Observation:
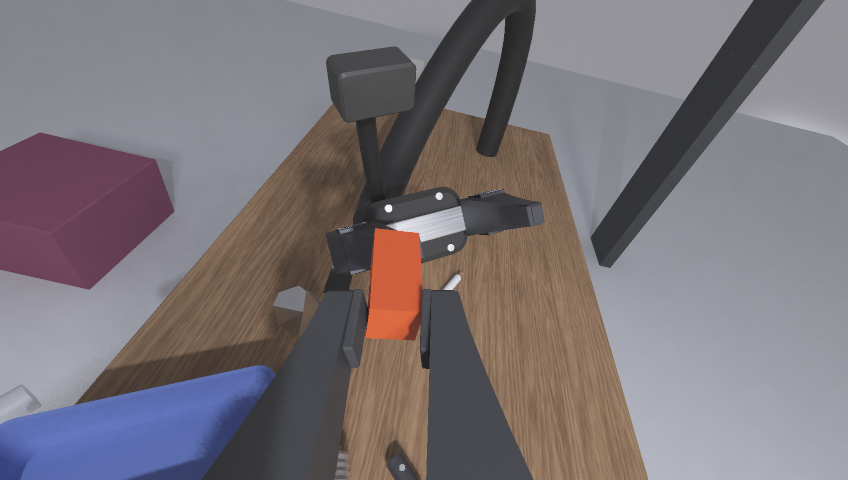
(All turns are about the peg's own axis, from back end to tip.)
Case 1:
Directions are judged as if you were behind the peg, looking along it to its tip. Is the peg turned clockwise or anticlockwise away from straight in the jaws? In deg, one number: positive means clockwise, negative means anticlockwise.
13
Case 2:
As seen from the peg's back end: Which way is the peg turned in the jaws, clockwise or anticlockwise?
Clockwise
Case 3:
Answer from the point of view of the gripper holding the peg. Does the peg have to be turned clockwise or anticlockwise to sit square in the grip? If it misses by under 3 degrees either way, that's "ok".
Anticlockwise
